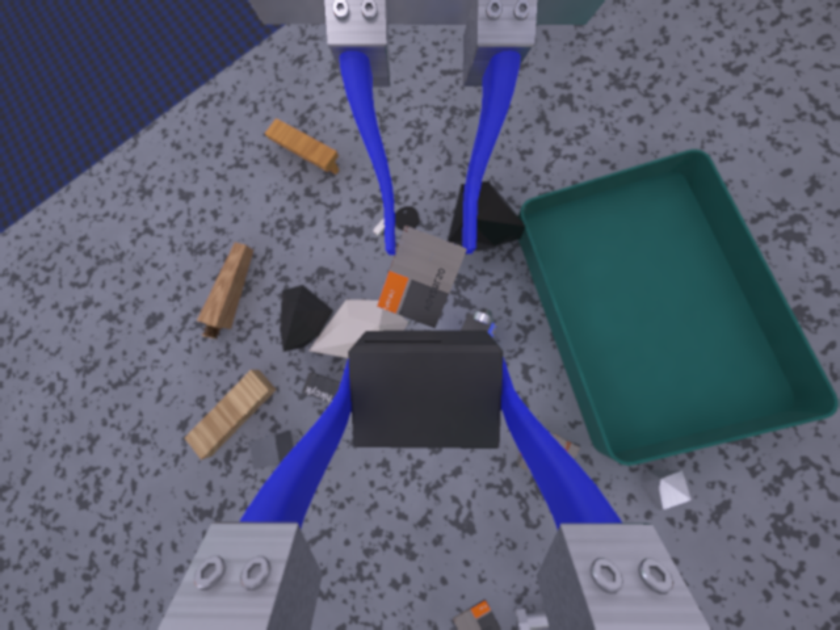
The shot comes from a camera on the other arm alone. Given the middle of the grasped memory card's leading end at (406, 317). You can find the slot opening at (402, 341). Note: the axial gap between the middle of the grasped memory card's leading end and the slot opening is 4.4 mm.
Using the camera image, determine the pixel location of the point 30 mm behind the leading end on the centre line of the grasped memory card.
(434, 242)

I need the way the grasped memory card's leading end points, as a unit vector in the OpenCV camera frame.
[-0.35, 0.91, 0.21]

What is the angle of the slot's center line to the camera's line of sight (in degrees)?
75 degrees

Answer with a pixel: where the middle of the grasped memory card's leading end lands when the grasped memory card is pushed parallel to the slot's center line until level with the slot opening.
(406, 328)

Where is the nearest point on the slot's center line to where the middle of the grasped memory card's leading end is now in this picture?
(402, 327)

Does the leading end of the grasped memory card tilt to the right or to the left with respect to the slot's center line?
left

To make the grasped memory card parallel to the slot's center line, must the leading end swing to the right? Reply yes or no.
yes

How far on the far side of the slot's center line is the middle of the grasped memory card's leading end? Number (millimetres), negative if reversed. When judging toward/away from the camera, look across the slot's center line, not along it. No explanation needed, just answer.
18.7

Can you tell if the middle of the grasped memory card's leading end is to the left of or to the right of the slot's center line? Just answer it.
right

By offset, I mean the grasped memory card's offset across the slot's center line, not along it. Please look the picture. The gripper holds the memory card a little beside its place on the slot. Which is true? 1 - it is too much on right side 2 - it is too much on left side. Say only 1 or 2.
1
